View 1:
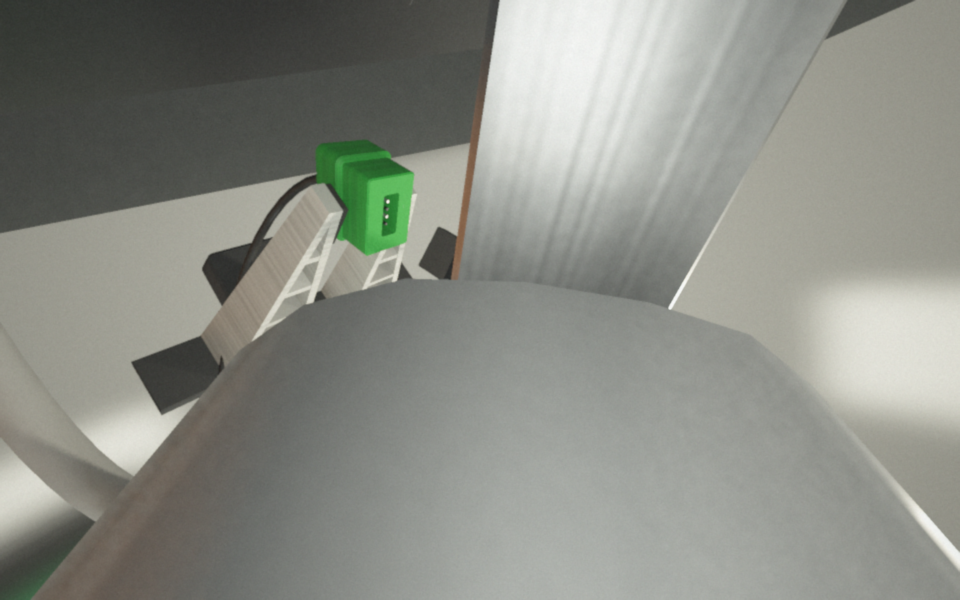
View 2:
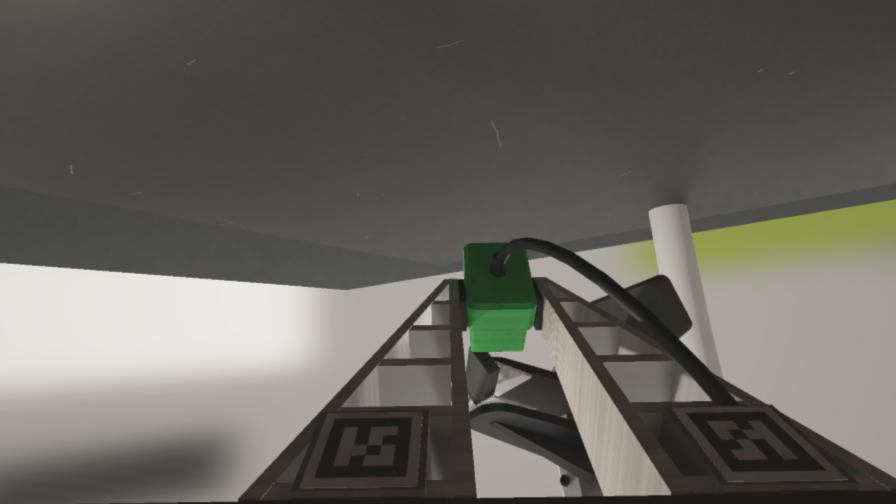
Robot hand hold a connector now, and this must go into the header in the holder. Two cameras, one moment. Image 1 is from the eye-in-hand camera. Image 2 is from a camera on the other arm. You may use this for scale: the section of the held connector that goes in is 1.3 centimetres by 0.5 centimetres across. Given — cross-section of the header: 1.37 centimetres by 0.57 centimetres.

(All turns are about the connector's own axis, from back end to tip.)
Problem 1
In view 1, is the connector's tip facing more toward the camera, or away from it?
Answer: Away
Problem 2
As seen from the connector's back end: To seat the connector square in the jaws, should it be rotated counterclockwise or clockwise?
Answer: Counterclockwise
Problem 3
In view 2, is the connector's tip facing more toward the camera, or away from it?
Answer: Toward
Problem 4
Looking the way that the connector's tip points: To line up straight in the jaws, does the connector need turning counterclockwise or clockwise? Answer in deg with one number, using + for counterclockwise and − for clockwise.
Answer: +30
